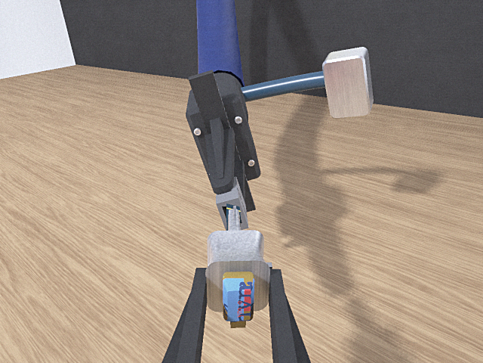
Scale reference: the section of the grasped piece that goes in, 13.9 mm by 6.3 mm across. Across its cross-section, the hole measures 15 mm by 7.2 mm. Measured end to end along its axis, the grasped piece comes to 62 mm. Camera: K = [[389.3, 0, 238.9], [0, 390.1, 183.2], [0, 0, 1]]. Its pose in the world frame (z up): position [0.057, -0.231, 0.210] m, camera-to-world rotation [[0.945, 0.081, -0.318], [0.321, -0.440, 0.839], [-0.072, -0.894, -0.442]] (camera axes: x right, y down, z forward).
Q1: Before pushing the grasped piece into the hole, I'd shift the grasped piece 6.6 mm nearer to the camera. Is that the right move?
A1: No. That move goes the wrong way. Tilt the grasped piece's tail end 5 degrees further from the camera, pivoting on its tip. Roll it 17 degrees anticlockwise, as seen from its tail end. Shift the grasped piece 6.6 mm further from the camera. Then slide it straight in.
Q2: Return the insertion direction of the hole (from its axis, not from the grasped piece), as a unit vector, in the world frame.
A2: [-0.37, 0.93, 0.07]
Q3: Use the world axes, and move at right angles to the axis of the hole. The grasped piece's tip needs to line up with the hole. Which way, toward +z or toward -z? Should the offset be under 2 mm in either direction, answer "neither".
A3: -z
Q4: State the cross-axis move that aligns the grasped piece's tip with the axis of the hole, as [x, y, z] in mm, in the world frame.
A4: [-0.4, 0.3, -6.6]
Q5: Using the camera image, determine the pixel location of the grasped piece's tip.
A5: (233, 215)
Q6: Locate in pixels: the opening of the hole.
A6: (232, 216)
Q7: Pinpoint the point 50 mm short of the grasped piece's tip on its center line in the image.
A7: (237, 282)
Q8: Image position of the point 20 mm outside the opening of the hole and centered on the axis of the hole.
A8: (234, 240)
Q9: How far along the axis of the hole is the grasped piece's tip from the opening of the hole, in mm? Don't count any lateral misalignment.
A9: 8.9 mm
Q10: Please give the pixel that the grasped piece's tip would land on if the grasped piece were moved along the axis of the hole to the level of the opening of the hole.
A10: (232, 205)
